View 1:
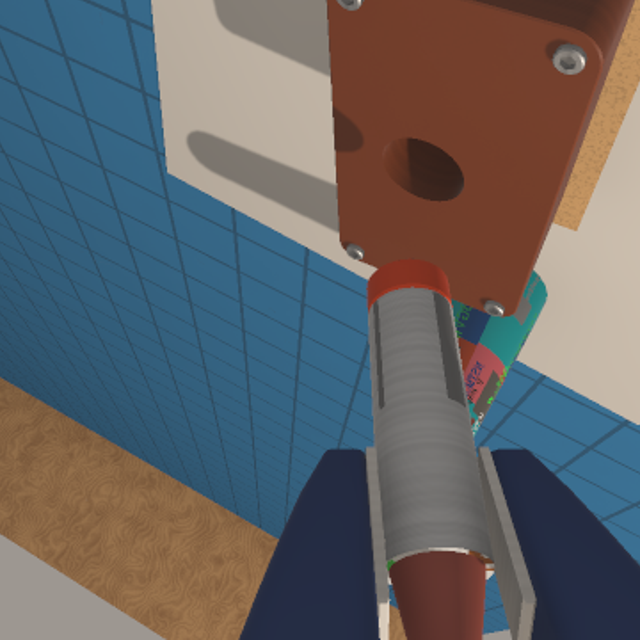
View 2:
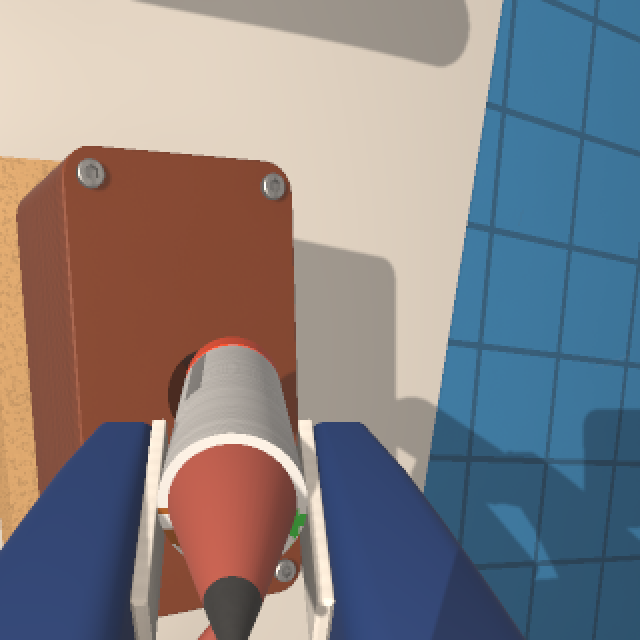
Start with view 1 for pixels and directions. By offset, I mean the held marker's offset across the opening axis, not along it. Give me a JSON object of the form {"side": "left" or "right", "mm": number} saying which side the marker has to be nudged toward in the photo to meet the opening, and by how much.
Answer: {"side": "left", "mm": 9}
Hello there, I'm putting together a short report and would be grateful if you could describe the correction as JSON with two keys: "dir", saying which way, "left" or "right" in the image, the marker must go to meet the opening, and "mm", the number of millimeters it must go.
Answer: {"dir": "left", "mm": 9}
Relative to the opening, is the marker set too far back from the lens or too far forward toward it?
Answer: Too far back from the lens, 2 mm.
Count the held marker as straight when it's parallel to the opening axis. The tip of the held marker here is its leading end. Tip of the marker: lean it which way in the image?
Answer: Right
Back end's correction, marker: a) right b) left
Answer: b
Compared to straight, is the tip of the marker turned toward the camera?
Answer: No
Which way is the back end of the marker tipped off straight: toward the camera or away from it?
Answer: The back end is tipped toward the camera.
